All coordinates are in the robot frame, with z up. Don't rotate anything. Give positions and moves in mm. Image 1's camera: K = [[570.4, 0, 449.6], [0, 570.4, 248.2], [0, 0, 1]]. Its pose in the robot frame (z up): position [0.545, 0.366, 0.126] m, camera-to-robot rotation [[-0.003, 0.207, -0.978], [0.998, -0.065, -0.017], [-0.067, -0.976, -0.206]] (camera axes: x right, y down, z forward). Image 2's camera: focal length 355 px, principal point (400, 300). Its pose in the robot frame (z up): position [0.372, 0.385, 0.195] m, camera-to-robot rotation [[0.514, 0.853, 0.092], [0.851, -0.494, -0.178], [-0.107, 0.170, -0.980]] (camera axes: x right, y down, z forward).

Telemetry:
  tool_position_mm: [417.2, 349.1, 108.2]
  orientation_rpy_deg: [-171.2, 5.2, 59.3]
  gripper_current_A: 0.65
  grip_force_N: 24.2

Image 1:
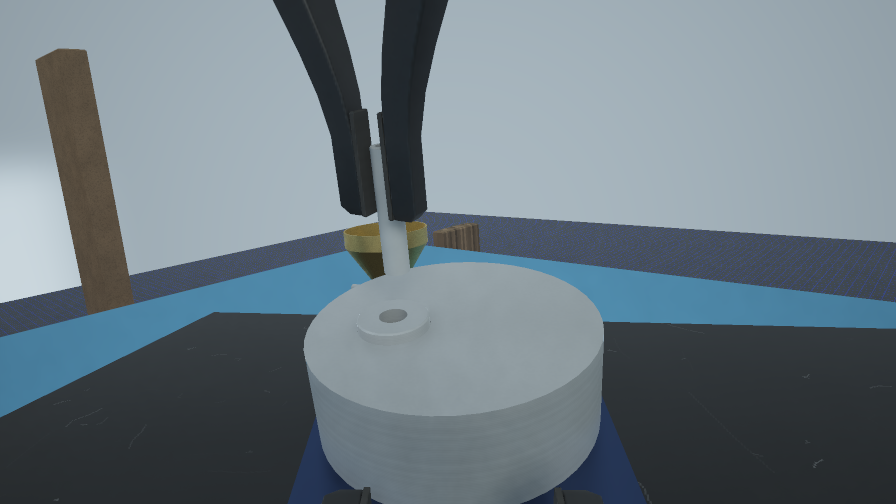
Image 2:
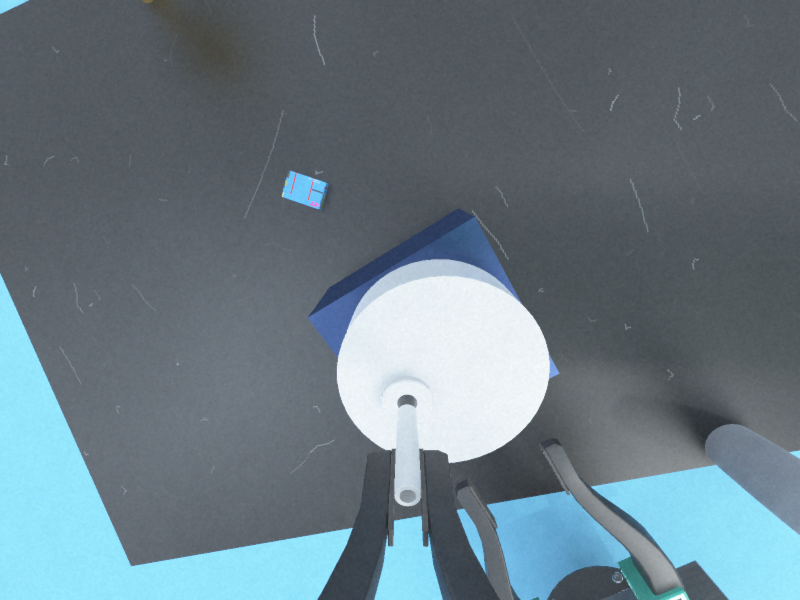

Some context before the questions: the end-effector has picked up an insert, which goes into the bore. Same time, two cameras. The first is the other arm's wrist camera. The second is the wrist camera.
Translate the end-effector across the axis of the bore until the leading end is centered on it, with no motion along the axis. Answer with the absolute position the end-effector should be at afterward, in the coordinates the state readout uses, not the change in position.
[420.3, 347.3, 107.6]
